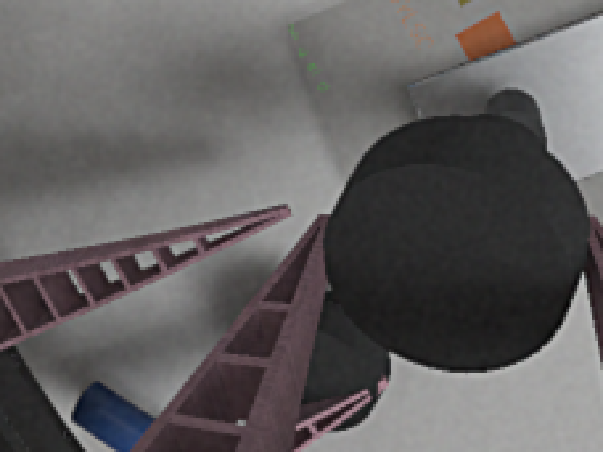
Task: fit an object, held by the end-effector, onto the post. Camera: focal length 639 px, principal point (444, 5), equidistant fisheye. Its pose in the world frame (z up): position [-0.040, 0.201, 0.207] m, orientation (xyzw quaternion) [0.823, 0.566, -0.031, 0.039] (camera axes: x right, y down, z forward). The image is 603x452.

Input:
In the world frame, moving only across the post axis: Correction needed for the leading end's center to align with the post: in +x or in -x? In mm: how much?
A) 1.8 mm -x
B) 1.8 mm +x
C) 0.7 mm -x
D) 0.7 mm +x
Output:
B

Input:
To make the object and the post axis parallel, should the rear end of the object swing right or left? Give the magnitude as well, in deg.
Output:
Right, 9 degrees

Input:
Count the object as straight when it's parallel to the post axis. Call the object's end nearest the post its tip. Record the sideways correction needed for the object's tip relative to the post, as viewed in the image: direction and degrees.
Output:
Left, 9°

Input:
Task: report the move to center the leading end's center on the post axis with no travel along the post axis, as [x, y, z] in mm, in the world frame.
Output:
[1.8, 4.9, 0.0]

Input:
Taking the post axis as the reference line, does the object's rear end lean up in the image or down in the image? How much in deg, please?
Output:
Down, 9 degrees

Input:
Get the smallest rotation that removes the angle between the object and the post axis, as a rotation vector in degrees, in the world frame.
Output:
[-12, -5, 0]

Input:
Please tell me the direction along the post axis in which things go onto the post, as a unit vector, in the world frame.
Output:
[0.00, 0.00, -1.00]
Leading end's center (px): (490, 172)
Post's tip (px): (512, 144)
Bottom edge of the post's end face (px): (512, 177)
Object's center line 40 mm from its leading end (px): (444, 273)
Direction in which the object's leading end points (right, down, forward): [0.25, -0.19, 0.95]
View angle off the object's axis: 28 degrees

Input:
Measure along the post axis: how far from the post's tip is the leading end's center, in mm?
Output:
Can't tell exactly from nearly end-on: probably 21 to 38 mm. A side view would settle it.
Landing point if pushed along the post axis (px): (492, 144)
